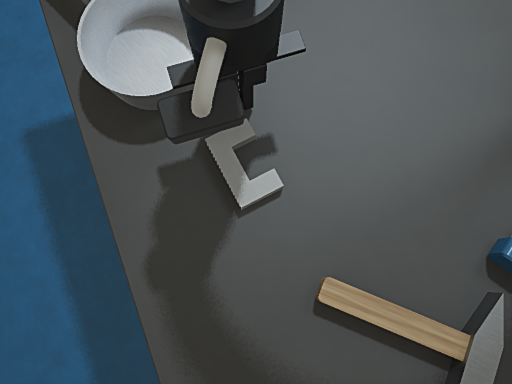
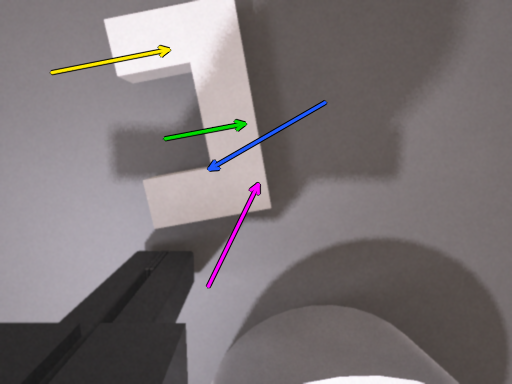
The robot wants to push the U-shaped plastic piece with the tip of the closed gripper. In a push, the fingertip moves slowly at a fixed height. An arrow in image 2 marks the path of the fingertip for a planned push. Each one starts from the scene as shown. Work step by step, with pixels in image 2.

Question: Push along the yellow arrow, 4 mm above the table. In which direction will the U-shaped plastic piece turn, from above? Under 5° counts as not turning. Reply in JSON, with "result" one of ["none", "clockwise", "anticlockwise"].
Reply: Center of mass: [205, 117]
Path: [52, 72] to [168, 49]
Looking along the push, its line passes 31 mm left of the center of mass.
Pushing on the left turns it clockwise.
Answer: {"result": "clockwise"}

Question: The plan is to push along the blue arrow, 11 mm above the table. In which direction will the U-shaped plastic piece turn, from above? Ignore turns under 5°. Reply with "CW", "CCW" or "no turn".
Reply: Center of mass: [205, 117]
Path: [325, 102] to [209, 169]
Looking along the push, its line passes 20 mm left of the center of mass.
Pushing on the left turns it clockwise.
Answer: CW
